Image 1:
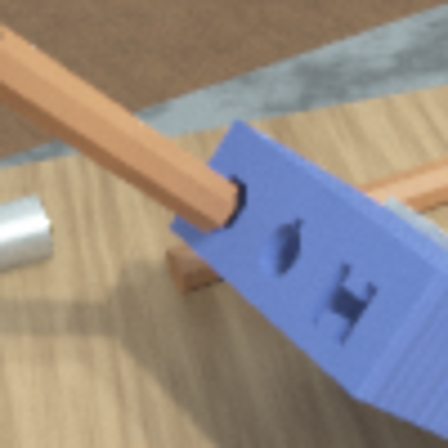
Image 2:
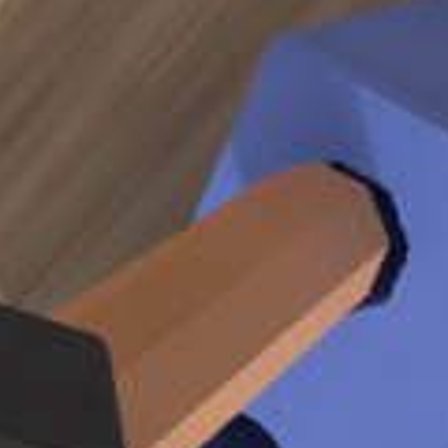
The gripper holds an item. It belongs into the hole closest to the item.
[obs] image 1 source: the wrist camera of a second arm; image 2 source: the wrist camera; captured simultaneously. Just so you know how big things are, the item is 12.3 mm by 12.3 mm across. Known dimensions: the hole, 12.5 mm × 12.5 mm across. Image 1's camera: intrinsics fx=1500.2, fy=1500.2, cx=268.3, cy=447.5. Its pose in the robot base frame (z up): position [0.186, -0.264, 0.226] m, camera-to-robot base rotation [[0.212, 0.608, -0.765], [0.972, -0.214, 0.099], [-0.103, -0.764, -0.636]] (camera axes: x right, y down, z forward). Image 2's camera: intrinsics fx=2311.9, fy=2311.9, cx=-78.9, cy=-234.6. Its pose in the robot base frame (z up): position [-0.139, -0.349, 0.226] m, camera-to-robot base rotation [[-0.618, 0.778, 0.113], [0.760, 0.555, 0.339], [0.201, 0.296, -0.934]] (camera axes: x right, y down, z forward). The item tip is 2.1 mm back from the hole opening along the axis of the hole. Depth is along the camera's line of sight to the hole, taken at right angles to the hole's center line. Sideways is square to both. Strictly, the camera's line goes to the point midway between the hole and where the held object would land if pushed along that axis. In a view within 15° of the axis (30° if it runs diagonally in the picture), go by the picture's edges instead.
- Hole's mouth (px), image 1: (224, 204)
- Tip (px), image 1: (215, 205)
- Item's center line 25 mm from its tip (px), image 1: (137, 153)
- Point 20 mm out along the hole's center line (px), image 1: (159, 169)
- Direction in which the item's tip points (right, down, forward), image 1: [0.63, 0.32, 0.70]
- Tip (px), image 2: (314, 235)
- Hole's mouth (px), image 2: (335, 238)
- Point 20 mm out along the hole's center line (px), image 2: (248, 282)
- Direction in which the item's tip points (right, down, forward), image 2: [0.44, -0.04, 0.90]
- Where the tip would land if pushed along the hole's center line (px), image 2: (323, 230)
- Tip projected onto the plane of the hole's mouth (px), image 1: (221, 209)
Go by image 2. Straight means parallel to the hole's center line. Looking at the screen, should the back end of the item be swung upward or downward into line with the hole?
upward
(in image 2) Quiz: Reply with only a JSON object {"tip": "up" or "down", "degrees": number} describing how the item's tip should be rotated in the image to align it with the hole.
{"tip": "down", "degrees": 4}
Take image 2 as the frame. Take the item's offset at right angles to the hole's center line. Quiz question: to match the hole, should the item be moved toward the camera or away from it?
Toward it
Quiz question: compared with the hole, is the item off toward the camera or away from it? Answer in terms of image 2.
Away from it
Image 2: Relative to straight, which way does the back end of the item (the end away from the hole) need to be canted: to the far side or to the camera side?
Far side
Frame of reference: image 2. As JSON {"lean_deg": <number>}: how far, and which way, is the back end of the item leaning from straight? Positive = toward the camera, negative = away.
{"lean_deg": 2}
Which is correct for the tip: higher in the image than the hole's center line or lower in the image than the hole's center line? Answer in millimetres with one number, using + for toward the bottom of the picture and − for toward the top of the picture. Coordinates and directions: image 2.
-1
